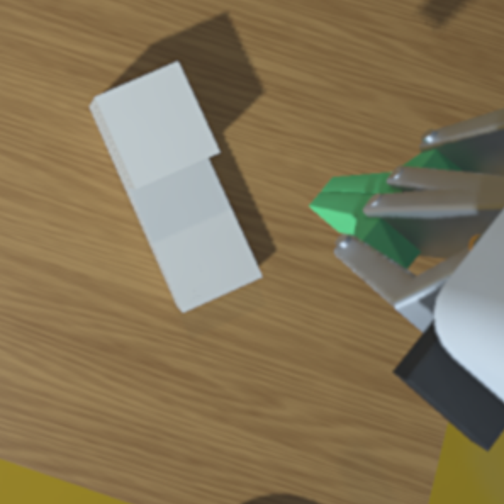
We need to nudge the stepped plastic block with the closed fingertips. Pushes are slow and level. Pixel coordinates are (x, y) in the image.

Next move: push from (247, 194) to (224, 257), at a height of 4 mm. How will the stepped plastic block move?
It slides, and turns clockwise by about 15° (seen from above).
